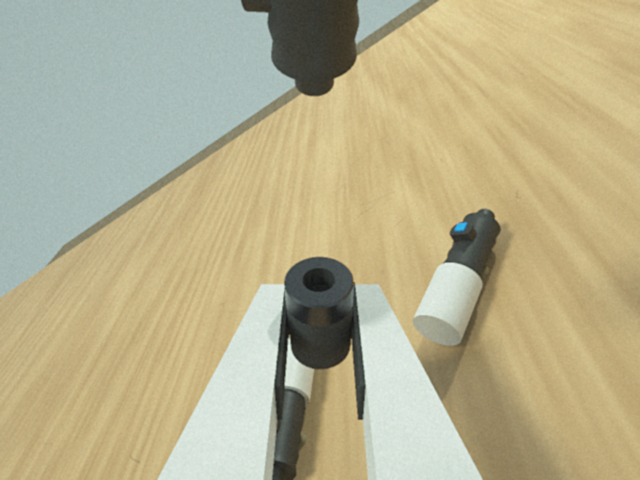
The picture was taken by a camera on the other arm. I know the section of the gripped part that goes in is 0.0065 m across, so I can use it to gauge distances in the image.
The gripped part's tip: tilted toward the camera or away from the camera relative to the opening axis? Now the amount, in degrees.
Away, 16 degrees

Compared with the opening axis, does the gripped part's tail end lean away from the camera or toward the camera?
Toward

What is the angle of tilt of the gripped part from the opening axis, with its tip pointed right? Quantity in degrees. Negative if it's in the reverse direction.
0

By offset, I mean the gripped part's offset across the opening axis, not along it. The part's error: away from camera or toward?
Away from the camera.
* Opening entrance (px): [318, 279]
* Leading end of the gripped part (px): [314, 83]
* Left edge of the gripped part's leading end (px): [294, 84]
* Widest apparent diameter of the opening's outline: 33 px
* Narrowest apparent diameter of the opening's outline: 24 px
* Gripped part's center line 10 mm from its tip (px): [313, 28]
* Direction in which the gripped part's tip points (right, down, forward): [0.00, 0.53, 0.85]
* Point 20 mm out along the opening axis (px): [316, 209]
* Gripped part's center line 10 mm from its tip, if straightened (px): [312, 19]
